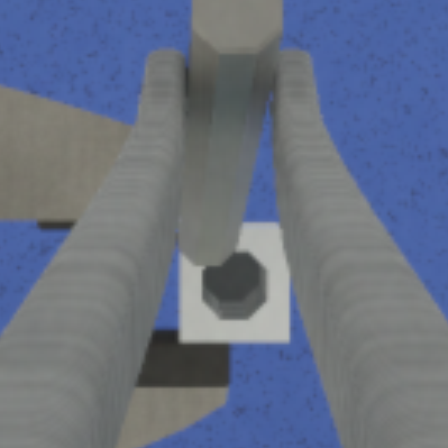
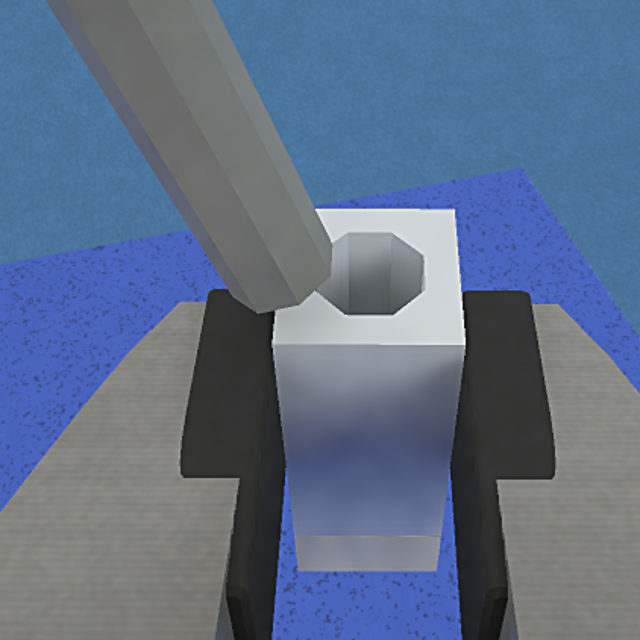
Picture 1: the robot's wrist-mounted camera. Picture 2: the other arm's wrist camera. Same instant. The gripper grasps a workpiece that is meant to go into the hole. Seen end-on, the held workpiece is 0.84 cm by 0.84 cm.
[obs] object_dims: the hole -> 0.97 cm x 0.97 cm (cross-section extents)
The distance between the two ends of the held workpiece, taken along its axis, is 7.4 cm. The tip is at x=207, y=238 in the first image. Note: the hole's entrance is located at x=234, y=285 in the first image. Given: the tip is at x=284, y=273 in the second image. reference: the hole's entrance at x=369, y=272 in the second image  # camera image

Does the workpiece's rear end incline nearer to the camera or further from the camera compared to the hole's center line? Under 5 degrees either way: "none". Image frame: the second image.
none
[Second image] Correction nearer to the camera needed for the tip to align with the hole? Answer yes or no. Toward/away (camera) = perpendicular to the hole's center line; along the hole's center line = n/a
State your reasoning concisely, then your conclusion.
Tip at x=284, y=273, hole at x=369, y=272
Gap along the axis ≈ 4.3 mm
Pushed straight in, it lands at x=287, y=307
Its miss has a component of 31.3 px nearer to the camera
Scale that way ≈ 8.81 px/mm
Offset = 31.3 / 8.81 = 3.6 mm
Answer: No
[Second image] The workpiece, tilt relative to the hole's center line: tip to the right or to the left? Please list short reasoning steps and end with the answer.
Tip at x=284, y=273
20 mm back along its center line: x=175, y=79
If it were straight, that would be at x=266, y=74
The difference has a component of 93.7 px to the left
At about 15.07 px/mm, that's 93.7 / 15.07 = 6.2 mm
Its rear end leans asin(6.2 / 20) = 18° that way, so its tip points to the right
Answer: Right
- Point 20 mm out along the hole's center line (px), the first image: x=238, y=297
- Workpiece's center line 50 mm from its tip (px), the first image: x=225, y=106
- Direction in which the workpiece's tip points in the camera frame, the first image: [-0.05, 0.48, 0.88]
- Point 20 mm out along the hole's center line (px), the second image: x=370, y=89
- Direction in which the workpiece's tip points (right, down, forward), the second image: [0.30, 0.69, 0.66]
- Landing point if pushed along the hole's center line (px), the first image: x=207, y=237
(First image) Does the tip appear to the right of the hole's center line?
No
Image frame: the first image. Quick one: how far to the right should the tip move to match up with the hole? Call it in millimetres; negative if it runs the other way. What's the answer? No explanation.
4.0
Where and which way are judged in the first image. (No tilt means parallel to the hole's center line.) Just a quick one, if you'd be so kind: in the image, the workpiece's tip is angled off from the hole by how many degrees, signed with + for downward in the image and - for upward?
+18°
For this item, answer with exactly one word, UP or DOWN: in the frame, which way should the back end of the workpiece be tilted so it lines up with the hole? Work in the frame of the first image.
DOWN
